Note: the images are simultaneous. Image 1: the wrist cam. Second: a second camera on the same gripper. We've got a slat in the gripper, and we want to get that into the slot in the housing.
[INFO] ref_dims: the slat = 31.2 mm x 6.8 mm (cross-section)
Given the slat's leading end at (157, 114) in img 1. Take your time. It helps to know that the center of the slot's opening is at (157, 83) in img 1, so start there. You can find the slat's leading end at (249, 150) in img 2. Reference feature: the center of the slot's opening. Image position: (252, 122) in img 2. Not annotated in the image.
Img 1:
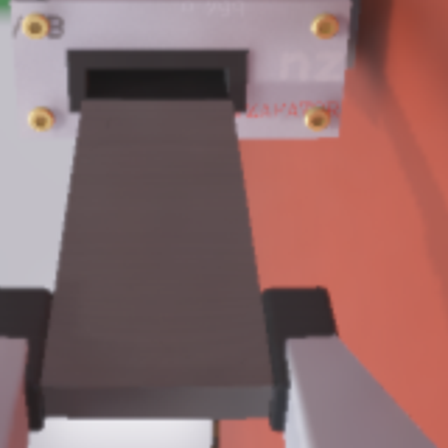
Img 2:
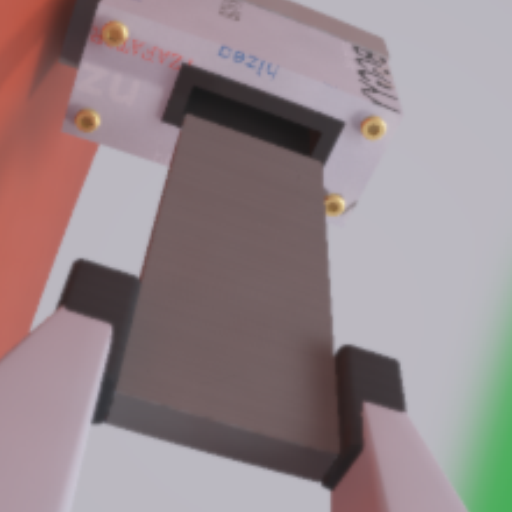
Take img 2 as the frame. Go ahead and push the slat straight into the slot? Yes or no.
Yes. It's lined up and straight, so slide it straight in.
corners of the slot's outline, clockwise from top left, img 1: (84, 68), (229, 68), (228, 98), (85, 98)
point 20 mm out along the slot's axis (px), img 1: (157, 127)
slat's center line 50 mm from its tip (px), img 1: (157, 261)
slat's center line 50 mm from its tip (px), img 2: (235, 291)
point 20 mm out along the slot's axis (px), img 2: (248, 162)
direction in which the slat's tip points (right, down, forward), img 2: [0.00, -0.64, 0.77]
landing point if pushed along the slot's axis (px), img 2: (252, 122)
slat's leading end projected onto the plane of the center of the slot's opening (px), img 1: (157, 83)
